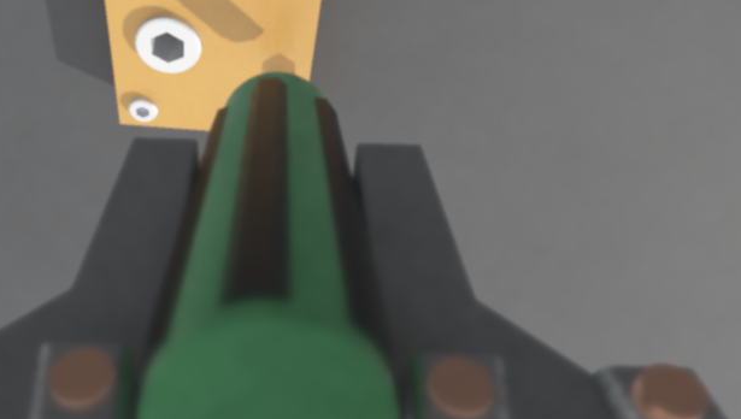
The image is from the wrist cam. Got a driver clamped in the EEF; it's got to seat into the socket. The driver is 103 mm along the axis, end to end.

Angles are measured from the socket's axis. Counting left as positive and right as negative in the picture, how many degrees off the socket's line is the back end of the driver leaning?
3°
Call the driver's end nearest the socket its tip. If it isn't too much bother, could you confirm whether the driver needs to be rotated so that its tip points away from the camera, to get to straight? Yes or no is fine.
No
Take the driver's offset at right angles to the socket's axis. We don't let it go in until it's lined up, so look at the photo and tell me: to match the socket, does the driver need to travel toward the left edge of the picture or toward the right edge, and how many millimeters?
Toward the left edge, 21.6 mm
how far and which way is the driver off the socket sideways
21.6 mm right
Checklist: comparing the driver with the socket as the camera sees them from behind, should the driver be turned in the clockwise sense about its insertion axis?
Yes
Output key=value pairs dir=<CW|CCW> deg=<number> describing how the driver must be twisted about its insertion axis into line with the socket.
dir=CW deg=4
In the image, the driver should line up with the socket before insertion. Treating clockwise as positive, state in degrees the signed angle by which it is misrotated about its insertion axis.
-4°
